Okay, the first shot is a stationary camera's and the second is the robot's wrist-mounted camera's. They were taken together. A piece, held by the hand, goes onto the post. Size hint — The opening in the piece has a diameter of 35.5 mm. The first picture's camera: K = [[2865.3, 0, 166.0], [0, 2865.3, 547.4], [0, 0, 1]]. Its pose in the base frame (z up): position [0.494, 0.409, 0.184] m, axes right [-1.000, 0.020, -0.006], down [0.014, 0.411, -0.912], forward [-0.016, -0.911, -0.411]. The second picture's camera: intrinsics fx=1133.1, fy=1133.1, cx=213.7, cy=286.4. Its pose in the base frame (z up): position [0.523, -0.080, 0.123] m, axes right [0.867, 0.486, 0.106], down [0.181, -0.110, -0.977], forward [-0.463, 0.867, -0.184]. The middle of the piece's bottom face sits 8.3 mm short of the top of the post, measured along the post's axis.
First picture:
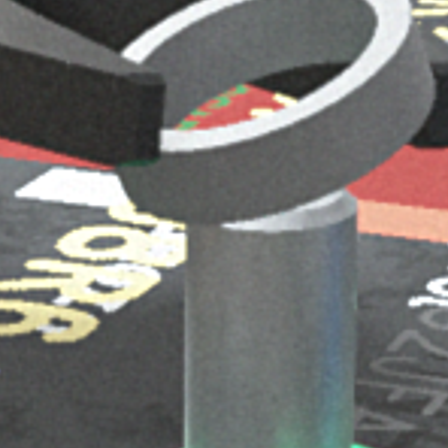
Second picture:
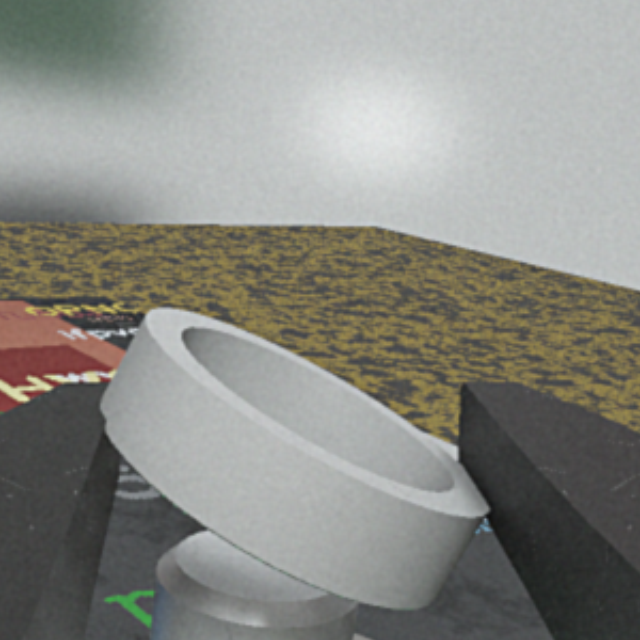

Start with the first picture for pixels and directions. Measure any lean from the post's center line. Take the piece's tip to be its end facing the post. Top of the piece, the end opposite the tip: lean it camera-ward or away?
Away
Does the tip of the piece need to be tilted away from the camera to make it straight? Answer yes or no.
no
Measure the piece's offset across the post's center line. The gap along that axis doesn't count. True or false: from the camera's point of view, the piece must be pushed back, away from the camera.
True
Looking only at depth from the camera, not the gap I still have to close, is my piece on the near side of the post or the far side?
It's on the near side.
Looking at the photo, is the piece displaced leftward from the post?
No
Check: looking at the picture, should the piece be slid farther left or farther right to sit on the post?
Farther left
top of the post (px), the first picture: (271,189)
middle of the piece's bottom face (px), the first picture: (276,132)
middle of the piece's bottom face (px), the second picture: (268,491)
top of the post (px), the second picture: (259,562)
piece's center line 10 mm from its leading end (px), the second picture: (309,418)
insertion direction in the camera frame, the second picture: [-0.11, 0.98, 0.18]
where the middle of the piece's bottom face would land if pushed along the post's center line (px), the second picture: (260,557)
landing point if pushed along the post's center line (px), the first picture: (275,192)
